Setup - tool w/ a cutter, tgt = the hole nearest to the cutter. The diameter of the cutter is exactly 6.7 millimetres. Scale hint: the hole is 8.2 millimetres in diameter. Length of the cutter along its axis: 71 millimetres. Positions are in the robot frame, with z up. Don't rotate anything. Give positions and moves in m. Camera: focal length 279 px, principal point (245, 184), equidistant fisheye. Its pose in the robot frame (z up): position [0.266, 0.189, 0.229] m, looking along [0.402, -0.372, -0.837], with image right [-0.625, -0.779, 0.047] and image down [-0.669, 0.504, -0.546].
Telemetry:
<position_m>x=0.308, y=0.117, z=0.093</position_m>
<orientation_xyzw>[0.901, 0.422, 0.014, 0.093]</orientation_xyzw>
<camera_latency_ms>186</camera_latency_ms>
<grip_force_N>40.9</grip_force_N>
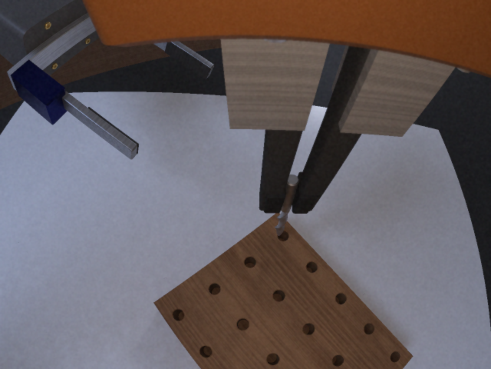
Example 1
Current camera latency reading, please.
186 ms
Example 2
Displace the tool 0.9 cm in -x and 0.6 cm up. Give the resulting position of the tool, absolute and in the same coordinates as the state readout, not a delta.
x=0.299, y=0.117, z=0.099
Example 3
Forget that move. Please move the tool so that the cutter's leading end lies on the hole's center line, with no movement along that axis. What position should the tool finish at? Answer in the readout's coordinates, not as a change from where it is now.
x=0.305, y=0.114, z=0.093
